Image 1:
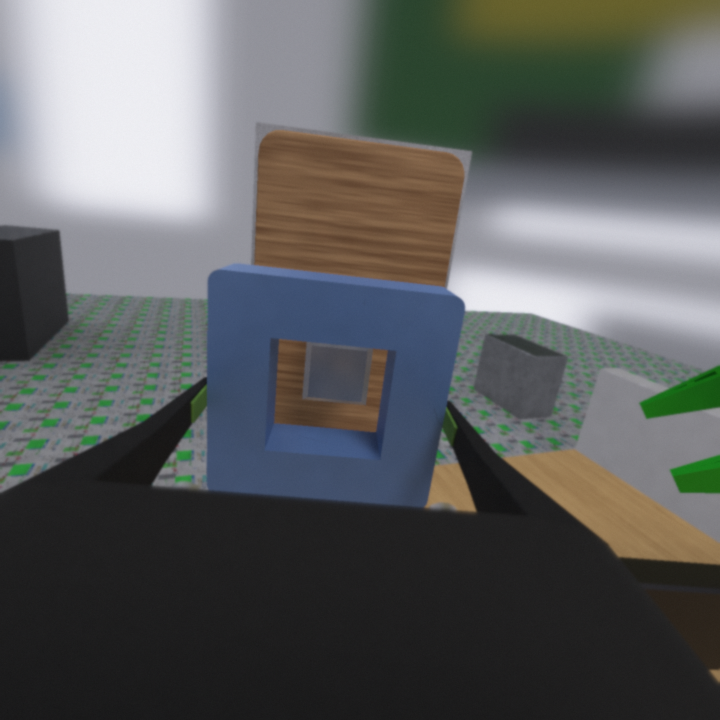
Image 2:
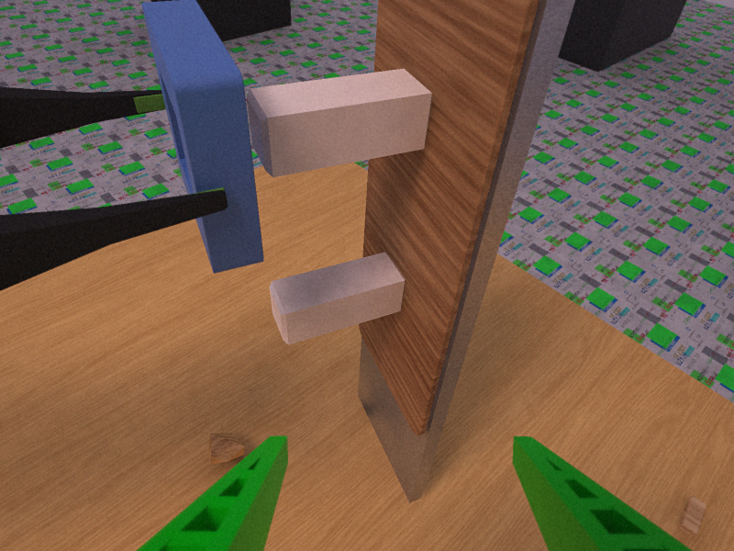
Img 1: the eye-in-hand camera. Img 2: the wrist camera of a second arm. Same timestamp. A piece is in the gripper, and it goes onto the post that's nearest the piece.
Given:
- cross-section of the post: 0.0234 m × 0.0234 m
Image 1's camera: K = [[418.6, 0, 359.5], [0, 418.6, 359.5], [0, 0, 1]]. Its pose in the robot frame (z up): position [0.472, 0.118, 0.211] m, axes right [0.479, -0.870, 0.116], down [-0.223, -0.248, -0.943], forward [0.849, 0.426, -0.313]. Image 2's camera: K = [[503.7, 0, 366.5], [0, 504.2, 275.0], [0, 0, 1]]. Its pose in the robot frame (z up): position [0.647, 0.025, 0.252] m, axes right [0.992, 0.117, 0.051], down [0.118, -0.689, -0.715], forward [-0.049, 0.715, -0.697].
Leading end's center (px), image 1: (330, 380)
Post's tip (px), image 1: (337, 374)
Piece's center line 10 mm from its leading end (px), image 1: (329, 391)
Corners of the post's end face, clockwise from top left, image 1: (311, 345), (367, 351), (361, 402), (307, 396)
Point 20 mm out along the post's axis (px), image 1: (335, 397)
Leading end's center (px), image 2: (229, 132)
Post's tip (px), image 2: (256, 134)
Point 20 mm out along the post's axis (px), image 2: (199, 143)
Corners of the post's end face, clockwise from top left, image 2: (246, 96), (260, 121), (265, 170), (252, 144)
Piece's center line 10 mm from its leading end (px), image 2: (201, 136)
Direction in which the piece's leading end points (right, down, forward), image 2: [0.91, -0.25, 0.33]
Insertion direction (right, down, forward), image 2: [0.91, -0.25, 0.32]
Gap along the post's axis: 8.9 mm
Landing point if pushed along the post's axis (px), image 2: (254, 128)
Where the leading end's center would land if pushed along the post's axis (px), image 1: (331, 371)
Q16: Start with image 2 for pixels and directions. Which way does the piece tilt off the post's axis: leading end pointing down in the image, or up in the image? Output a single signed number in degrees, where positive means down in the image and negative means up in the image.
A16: 0
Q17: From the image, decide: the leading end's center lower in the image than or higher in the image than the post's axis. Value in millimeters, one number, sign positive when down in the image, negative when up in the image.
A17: -1.9
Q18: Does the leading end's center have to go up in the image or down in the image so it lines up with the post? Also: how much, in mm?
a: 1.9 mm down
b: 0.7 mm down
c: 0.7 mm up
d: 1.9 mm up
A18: a
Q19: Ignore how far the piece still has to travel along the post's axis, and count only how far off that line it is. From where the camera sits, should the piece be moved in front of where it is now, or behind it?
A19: in front
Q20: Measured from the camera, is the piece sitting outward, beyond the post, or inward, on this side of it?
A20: Outward
